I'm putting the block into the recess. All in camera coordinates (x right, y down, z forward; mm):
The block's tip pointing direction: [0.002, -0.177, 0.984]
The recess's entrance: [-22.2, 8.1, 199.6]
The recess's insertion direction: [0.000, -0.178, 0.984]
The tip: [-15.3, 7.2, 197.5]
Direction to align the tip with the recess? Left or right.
Left
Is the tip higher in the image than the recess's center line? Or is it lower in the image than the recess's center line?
Higher
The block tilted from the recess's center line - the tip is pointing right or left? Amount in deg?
Right, 0.1 degrees
